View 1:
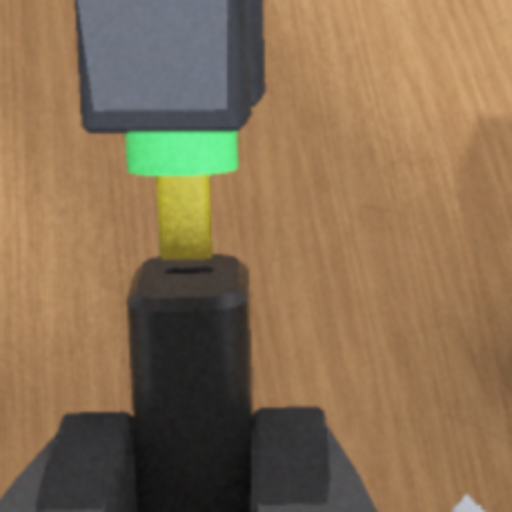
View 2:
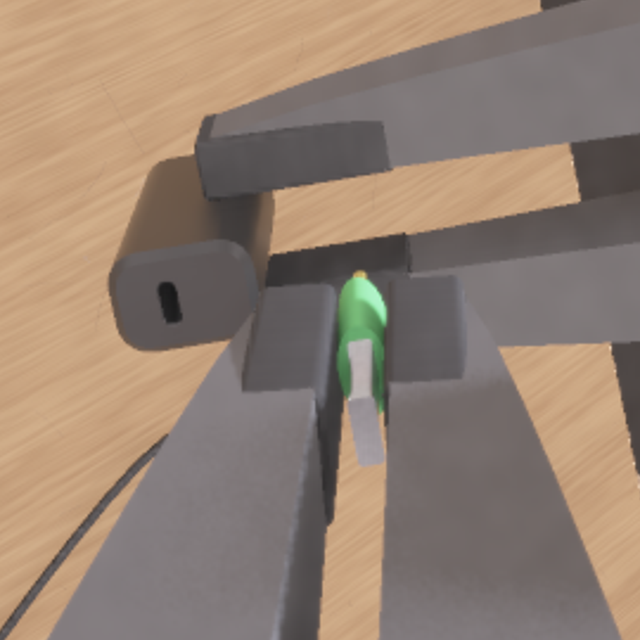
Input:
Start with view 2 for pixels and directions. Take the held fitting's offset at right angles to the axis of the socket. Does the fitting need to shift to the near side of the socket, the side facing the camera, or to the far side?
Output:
far
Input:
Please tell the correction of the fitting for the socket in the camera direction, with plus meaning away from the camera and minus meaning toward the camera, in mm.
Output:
+8.4 mm
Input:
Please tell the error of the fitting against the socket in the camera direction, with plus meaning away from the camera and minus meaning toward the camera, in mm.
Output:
-8.4 mm
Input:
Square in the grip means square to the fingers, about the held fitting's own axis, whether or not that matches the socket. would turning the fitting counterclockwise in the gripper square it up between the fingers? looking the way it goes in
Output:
no
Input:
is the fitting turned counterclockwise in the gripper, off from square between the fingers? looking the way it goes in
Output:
yes
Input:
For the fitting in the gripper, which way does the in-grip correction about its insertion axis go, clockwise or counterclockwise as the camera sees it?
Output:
clockwise
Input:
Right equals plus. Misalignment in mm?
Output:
22.4 mm
